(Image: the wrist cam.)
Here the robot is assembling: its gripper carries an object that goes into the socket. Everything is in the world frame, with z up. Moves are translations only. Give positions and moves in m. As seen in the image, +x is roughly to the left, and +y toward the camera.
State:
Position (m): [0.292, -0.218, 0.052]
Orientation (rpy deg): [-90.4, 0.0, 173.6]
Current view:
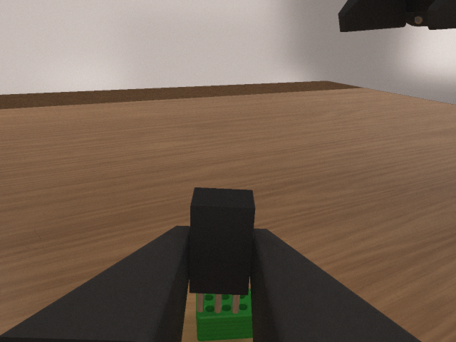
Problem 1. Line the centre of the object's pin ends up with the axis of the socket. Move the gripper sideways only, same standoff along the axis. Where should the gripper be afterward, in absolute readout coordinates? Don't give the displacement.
[0.289, -0.223, 0.052]
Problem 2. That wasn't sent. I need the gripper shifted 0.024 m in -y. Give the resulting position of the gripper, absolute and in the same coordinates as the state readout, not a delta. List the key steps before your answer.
Now at [0.292, -0.218, 0.052]
Move by [0.000, -0.024, 0.000]
x: 0.292 + 0.000 = 0.292
y: -0.218 - 0.024 = -0.242
z: 0.052 + 0.000 = 0.052
=> [0.292, -0.242, 0.052]
